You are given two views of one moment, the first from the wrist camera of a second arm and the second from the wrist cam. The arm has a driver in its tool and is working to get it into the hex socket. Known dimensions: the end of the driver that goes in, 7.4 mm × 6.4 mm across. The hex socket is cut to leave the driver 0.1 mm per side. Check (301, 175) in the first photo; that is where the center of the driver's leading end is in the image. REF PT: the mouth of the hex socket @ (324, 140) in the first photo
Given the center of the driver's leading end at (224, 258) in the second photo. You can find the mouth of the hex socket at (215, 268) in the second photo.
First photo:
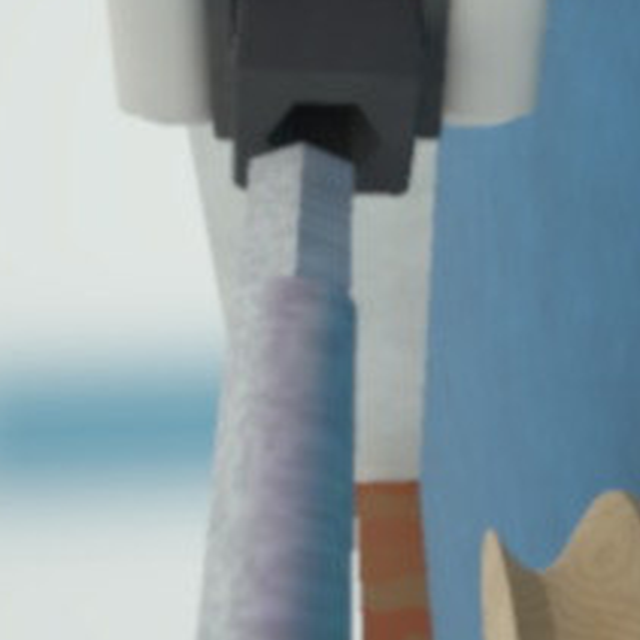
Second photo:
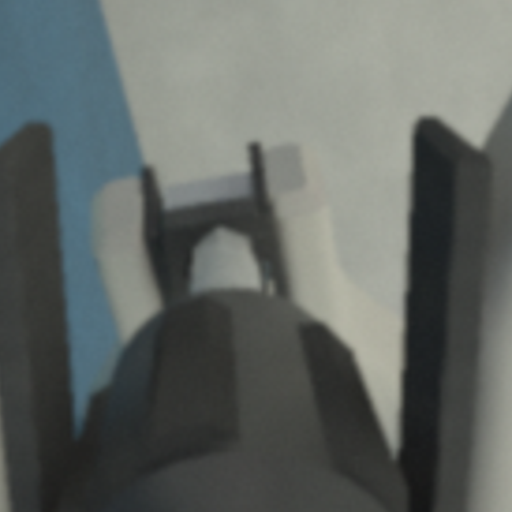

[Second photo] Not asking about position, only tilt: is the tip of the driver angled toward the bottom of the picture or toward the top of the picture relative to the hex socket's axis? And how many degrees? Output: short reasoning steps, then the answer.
Tip at (224, 258)
50 mm back along its center line: (230, 372)
If it were straight, that would be at (229, 416)
The difference has a component of 43.8 px toward the top of the picture
At about 11.32 px/mm, that's 43.8 / 11.32 = 3.9 mm
Its rear end leans asin(3.9 / 50) = 4° that way, so its tip points toward the bottom of the picture
Answer: Down, 4 degrees
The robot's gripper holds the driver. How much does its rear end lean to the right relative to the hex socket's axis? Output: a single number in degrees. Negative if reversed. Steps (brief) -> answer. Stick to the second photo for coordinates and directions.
Tip at (224, 258)
50 mm back along its center line: (230, 372)
If it were straight, that would be at (229, 416)
The difference has a component of 1.3 px to the right
At about 11.78 px/mm, that's 1.3 / 11.78 = 0.1 mm
Its rear end leans asin(0.1 / 50) = 0° that way
Answer: 0
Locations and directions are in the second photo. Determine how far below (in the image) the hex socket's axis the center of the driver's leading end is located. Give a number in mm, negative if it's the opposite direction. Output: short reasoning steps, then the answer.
Tip at (224, 258), hex socket at (215, 268)
Gap along the axis ≈ 1.8 mm
Pushed straight in, it lands at (224, 254)
Its miss has a component of 13.6 px toward the top of the picture
Scale that way ≈ 8.53 px/mm
Offset = 13.6 / 8.53 = 1.6 mm
Answer: -1.6
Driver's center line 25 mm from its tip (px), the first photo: (278, 575)
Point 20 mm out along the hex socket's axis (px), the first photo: (318, 419)
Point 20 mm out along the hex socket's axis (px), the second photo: (215, 320)
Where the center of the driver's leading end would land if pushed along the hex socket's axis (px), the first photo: (302, 155)
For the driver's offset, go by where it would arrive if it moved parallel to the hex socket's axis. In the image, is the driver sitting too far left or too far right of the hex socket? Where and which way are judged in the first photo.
Left
